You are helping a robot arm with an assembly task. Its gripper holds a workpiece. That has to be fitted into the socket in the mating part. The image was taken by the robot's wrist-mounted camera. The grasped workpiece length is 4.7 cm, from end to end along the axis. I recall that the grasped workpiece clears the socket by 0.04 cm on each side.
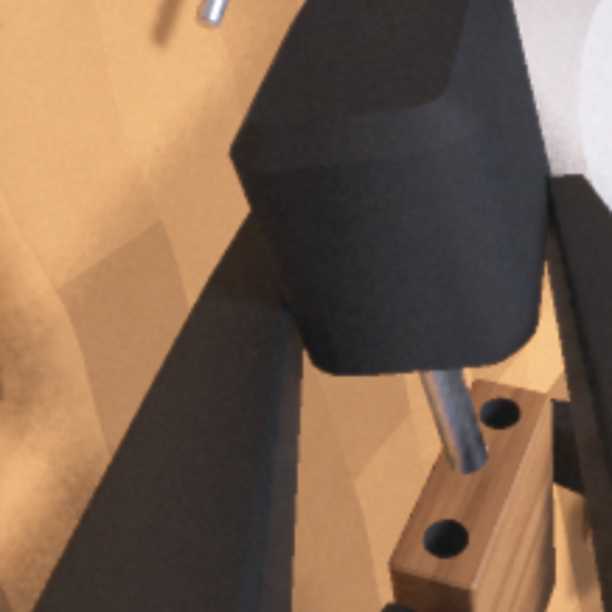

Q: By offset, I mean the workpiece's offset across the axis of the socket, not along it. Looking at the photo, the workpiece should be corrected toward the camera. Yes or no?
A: Yes
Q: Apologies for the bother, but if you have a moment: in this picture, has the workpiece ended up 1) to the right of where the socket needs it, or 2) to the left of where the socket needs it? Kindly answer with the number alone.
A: 1
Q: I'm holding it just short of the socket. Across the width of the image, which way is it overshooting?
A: To the right.
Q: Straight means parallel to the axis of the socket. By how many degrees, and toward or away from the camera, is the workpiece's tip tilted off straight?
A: 3.5 degrees, toward the camera.
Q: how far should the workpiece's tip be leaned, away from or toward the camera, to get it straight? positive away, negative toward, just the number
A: +3.5°
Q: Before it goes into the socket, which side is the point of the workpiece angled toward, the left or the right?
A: It's angled toward the right.
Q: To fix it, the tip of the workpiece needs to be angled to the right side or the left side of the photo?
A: It needs to be angled to the left side.
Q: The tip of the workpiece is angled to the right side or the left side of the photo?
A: It is angled to the right side.
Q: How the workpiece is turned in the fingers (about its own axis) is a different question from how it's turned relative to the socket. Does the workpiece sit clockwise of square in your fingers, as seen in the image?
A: Yes
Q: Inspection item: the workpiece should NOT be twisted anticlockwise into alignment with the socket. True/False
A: True
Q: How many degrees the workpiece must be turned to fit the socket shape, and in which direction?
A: 13.2° clockwise
